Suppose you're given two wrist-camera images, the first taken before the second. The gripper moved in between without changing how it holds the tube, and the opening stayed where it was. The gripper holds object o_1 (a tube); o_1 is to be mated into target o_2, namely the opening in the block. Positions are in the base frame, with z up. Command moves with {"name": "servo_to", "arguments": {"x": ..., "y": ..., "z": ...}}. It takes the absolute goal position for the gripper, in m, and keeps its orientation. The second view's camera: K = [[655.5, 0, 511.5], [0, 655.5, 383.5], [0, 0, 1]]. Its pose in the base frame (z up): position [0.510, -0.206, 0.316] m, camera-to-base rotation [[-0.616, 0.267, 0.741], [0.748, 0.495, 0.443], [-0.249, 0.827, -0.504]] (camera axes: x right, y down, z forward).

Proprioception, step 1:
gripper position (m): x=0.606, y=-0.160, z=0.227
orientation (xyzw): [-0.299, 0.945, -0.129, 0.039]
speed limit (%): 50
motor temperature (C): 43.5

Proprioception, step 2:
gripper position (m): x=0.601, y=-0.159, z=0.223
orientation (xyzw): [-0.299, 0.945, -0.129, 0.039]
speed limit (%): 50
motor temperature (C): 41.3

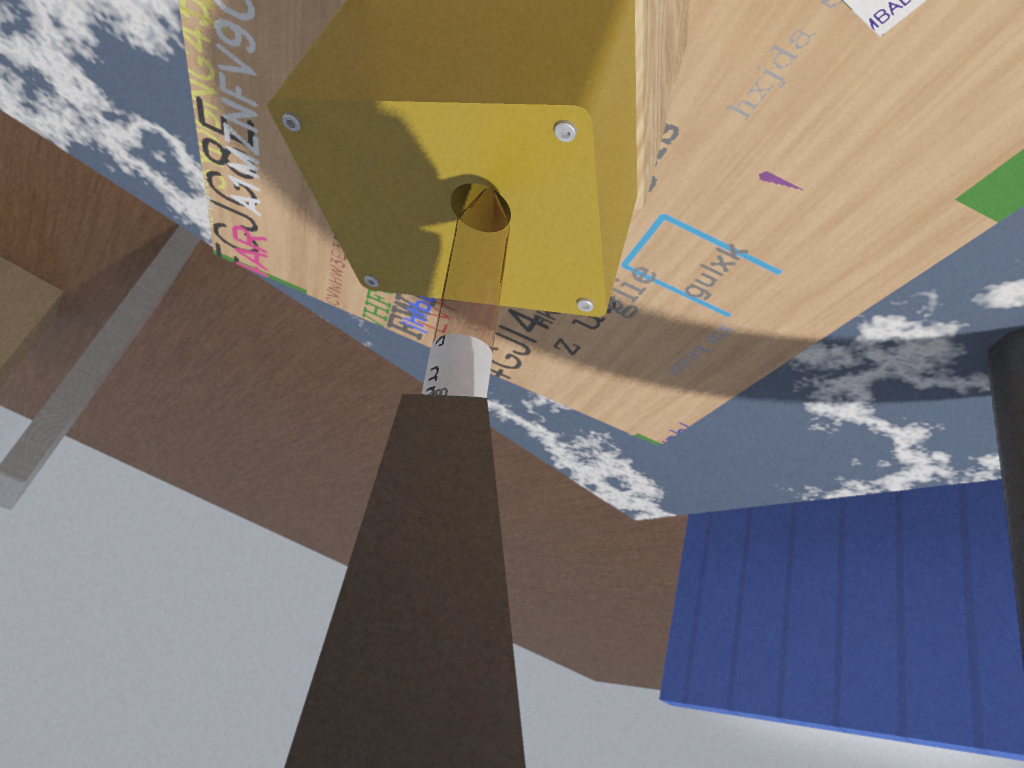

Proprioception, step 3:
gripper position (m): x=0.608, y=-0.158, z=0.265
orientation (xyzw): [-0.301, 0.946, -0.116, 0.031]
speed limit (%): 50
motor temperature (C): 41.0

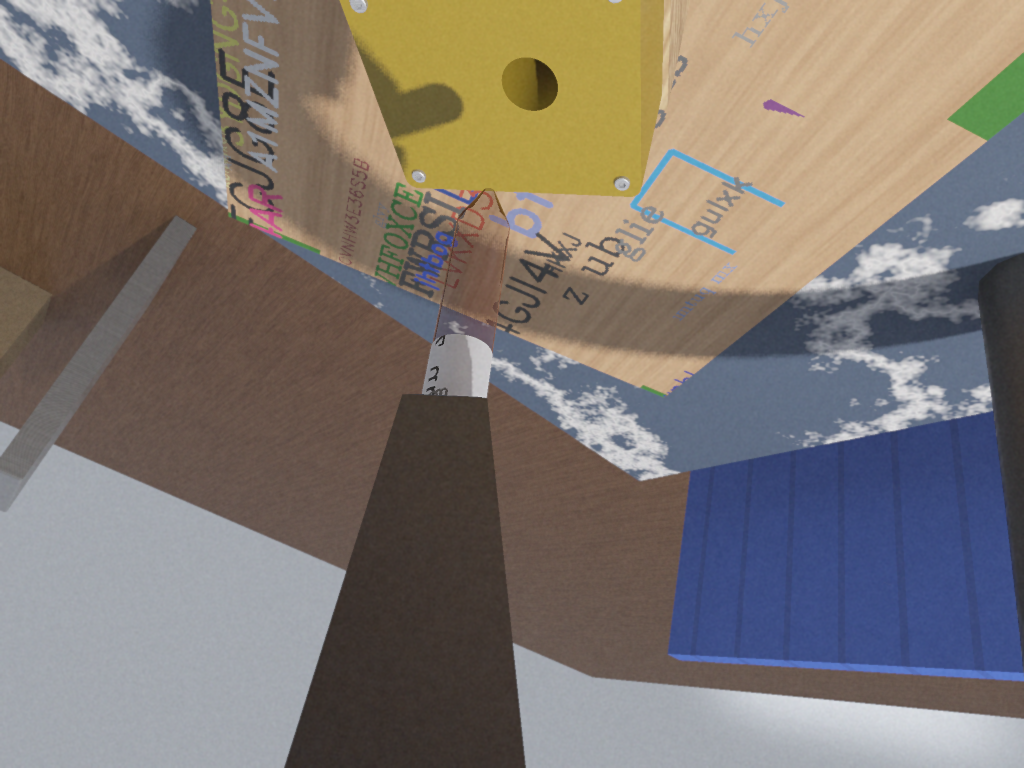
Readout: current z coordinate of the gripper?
0.265
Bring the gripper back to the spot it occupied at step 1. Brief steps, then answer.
Now at x=0.608, y=-0.158, z=0.265
Move by x=-0.002, y=-0.002, z=-0.038
x: 0.608 - 0.002 = 0.606
y: -0.158 - 0.002 = -0.160
z: 0.265 - 0.038 = 0.227
=> {"name": "servo_to", "arguments": {"x": 0.606, "y": -0.160, "z": 0.227}}
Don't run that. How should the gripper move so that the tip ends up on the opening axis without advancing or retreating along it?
{"name": "servo_to", "arguments": {"x": 0.608, "y": -0.158, "z": 0.265}}
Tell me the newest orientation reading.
[-0.301, 0.946, -0.116, 0.031]
